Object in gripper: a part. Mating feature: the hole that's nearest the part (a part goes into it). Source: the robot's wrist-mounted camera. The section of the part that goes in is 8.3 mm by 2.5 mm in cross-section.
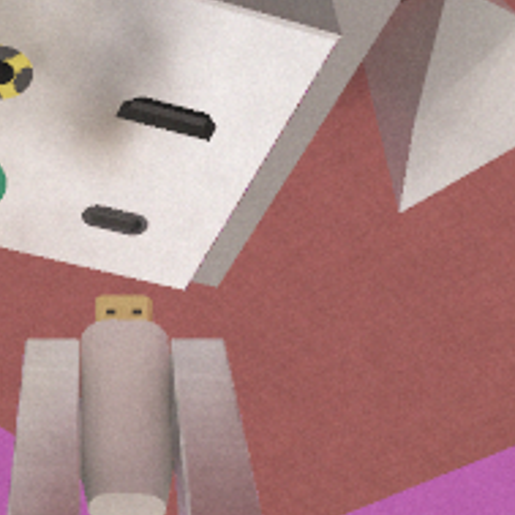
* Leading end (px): (123, 300)
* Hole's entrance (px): (115, 220)
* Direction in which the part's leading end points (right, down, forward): [0.05, -0.69, 0.72]
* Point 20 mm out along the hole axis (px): (119, 320)
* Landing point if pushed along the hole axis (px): (120, 224)
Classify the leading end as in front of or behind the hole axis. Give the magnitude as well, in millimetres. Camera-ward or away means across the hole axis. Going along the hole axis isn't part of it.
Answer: Behind, 1.0 mm
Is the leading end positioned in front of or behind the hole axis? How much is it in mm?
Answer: Behind, 1.0 mm
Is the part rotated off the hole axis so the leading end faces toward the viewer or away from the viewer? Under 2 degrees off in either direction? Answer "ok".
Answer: ok
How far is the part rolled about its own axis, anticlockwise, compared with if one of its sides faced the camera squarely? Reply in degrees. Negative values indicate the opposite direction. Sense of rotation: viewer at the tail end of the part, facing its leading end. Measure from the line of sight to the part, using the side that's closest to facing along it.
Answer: -2
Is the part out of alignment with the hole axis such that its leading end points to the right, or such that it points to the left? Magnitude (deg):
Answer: Right, 1 degree
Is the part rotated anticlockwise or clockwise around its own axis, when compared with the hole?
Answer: Anticlockwise
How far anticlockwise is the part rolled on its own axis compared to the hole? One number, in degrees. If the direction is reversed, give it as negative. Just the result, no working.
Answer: 19
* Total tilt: 1 degree
